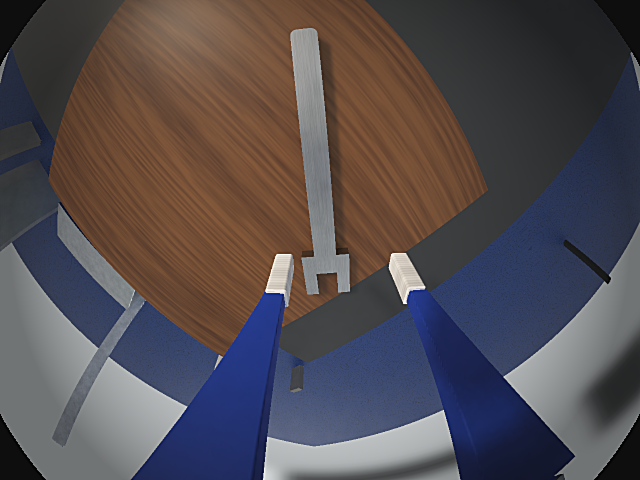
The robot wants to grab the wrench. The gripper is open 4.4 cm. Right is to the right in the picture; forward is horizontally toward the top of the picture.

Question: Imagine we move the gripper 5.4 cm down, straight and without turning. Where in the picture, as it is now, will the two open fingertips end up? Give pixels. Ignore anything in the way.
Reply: [301, 216] and [368, 216]

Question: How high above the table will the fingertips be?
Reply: 0.7 cm

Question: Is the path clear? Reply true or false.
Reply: true

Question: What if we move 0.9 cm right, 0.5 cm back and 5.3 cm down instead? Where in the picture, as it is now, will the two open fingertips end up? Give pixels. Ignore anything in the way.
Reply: [316, 224] and [381, 224]

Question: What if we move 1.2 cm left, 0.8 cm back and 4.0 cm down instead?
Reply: [282, 236] and [352, 236]

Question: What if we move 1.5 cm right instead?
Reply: [327, 262] and [418, 260]

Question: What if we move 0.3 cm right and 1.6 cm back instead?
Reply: [301, 289] and [389, 287]

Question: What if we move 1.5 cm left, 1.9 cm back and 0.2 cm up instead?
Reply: [265, 295] and [354, 295]

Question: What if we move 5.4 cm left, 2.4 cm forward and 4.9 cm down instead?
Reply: [216, 185] and [282, 181]

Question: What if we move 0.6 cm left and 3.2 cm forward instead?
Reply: [273, 193] and [385, 194]
